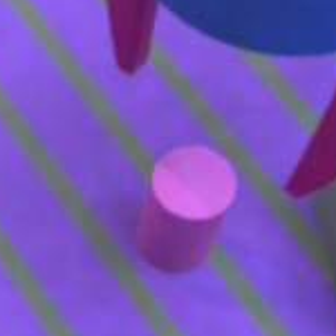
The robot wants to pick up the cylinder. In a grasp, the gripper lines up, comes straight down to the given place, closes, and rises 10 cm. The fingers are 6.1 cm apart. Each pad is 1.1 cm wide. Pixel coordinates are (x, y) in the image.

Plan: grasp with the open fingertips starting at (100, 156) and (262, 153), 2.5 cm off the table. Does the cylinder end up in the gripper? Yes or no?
No
